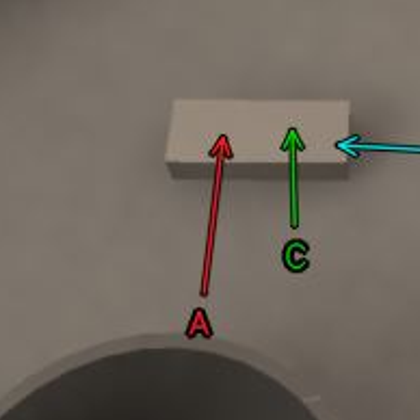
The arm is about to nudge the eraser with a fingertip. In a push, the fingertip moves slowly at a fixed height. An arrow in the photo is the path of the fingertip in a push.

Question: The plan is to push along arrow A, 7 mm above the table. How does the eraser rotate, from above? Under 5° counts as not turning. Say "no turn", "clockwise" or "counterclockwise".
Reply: clockwise
